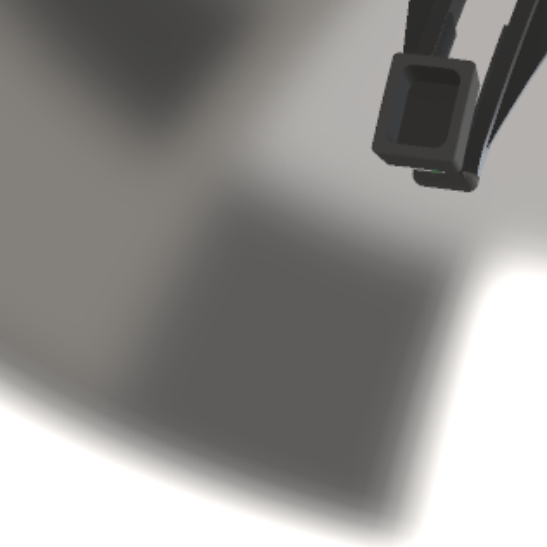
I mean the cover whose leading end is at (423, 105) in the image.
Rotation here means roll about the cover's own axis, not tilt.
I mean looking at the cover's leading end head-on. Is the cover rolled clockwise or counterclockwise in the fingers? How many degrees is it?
5° counterclockwise

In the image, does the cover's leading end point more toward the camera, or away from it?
toward

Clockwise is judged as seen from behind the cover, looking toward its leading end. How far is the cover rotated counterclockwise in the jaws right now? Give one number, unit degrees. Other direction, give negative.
-5

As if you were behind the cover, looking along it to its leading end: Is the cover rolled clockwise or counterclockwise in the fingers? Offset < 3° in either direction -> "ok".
clockwise
